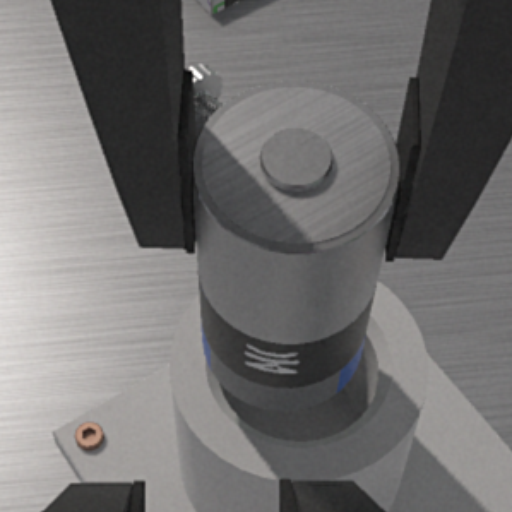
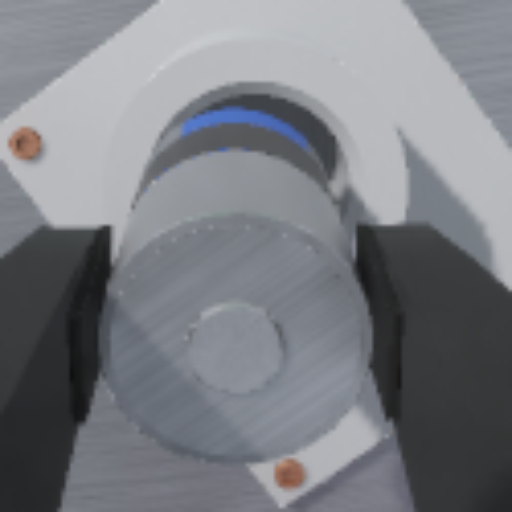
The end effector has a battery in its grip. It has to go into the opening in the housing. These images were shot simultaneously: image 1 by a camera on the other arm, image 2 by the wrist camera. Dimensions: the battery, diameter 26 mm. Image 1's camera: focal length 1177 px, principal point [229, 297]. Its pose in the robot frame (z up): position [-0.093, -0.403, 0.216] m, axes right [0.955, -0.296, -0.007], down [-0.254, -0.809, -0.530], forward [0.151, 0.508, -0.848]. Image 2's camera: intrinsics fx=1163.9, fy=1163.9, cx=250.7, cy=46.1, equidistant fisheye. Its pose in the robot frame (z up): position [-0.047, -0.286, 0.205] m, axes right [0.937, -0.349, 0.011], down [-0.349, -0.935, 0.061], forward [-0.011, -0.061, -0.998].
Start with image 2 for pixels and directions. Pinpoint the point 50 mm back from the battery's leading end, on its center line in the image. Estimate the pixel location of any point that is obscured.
[235, 345]

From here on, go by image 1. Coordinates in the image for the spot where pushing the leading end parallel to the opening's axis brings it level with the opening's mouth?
[280, 362]

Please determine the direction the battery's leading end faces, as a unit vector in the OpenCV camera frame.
[0.01, 0.47, 0.88]

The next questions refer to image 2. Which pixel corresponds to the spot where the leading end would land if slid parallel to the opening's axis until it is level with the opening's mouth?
[234, 192]

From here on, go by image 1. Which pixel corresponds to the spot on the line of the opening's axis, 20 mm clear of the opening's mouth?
[304, 299]

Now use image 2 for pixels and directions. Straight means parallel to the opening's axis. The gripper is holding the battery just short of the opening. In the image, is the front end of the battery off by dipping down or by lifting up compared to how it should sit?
up

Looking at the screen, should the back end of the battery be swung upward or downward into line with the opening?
upward

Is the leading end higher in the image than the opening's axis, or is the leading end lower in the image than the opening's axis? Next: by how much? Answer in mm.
0 mm

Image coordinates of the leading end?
[234, 203]

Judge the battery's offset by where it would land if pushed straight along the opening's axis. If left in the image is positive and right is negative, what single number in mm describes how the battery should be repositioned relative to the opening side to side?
-3 mm

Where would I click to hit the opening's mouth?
[255, 191]

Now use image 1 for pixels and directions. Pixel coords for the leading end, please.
[282, 337]

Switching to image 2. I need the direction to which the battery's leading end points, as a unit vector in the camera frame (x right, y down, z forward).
[-0.02, -0.13, 0.99]

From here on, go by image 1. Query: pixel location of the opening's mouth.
[298, 362]

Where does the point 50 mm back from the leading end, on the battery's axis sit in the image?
[296, 162]

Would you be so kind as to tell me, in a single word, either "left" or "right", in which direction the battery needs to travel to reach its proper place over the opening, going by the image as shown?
right

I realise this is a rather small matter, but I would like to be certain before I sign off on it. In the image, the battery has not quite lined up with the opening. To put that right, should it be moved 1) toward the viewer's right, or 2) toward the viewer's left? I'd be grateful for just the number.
1
